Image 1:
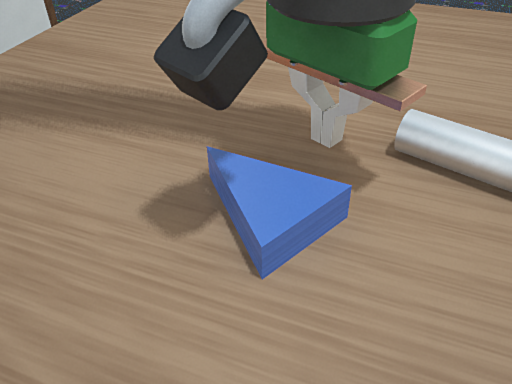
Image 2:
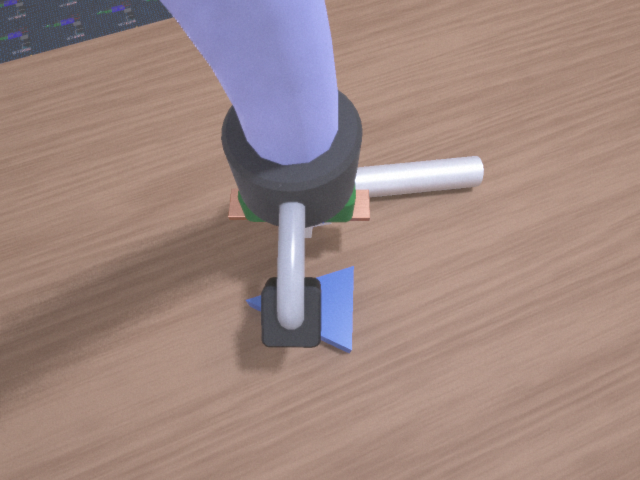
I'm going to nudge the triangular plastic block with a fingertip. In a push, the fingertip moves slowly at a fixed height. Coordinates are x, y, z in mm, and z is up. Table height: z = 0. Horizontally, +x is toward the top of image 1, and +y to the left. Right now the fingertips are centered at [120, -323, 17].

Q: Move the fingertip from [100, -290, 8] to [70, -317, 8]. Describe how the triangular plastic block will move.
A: It slides, and turns clockwise by about 15° (seen from above).
